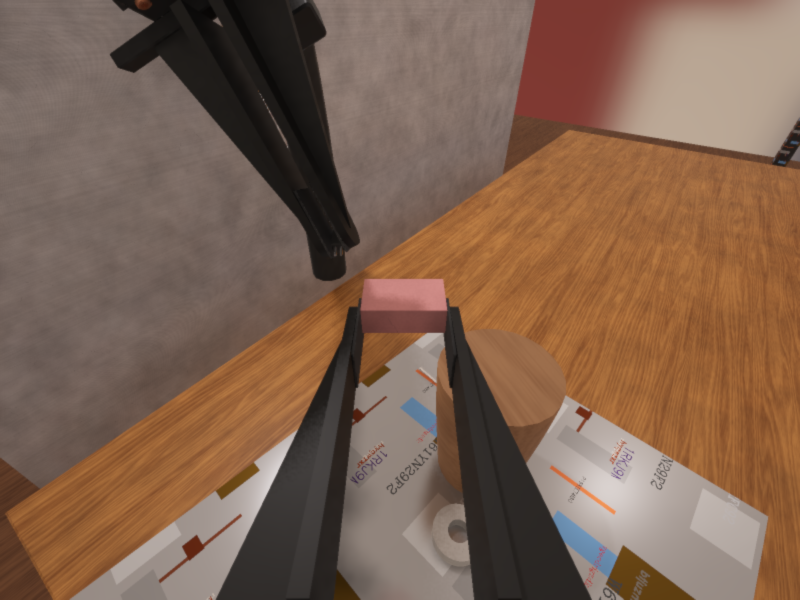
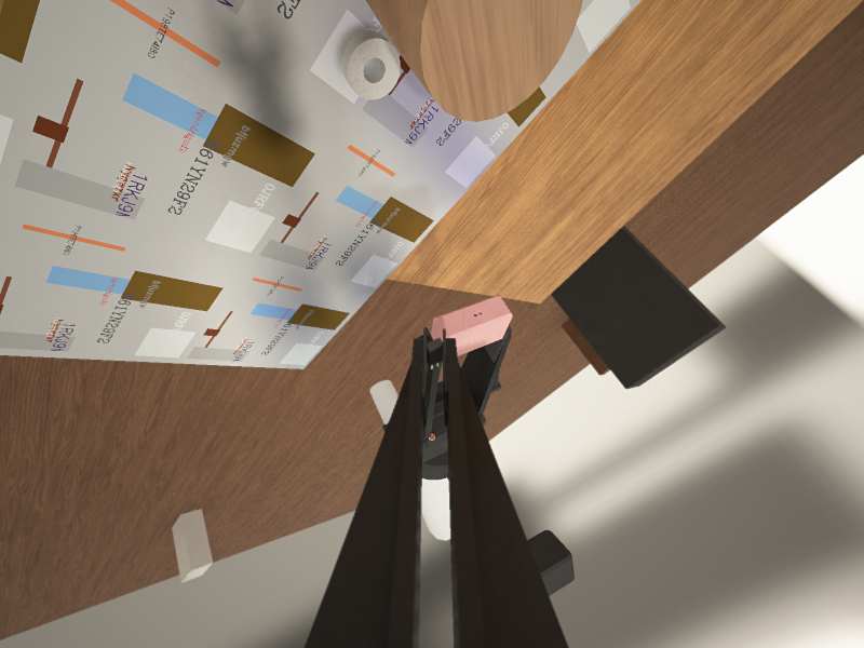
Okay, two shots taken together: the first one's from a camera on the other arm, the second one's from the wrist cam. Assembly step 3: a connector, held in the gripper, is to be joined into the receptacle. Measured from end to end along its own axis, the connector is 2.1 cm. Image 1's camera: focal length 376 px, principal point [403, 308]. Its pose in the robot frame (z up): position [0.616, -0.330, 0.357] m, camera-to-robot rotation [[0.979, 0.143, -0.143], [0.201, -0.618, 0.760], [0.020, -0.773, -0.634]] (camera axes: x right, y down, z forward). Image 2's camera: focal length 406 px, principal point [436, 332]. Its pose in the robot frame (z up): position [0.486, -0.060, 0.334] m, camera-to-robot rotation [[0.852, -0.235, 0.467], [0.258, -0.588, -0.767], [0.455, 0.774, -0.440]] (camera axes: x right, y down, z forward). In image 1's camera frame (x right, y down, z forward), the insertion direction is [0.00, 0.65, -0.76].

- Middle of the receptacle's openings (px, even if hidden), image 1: [407, 288]
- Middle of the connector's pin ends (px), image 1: [338, 255]
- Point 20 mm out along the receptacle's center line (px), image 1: [407, 264]
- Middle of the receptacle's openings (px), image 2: [477, 314]
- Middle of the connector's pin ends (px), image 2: [434, 366]
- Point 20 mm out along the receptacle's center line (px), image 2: [486, 287]
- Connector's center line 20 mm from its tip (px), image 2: [434, 345]
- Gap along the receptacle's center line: 1.8 mm
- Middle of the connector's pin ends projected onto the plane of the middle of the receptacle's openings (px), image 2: [434, 368]
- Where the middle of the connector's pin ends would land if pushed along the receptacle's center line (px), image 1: [337, 257]
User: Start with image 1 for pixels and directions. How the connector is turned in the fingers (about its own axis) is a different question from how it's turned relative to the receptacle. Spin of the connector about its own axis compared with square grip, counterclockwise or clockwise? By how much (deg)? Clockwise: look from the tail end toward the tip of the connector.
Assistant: Hard to tell from this view: probably between 20° counterclockwise and 55° counterclockwise. A closer look or another angle would help.
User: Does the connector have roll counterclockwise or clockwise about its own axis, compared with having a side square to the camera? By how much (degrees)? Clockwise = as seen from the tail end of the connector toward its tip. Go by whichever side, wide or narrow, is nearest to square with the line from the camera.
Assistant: Can't tell exactly from this view: probably between 27° clockwise and 11° counterclockwise. A closer look or another angle would help.
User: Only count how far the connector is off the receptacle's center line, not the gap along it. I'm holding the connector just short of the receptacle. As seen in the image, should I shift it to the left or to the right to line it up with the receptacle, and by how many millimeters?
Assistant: To the right, 32.5 mm
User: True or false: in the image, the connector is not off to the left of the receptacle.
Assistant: False
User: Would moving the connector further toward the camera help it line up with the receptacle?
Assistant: No
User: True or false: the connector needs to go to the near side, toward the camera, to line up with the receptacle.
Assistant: False
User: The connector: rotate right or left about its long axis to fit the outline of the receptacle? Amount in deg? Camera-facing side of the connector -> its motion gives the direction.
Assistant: Hard to tell from this view: probably between 4° left and 31° right. I'd look again from closer, or from another side.
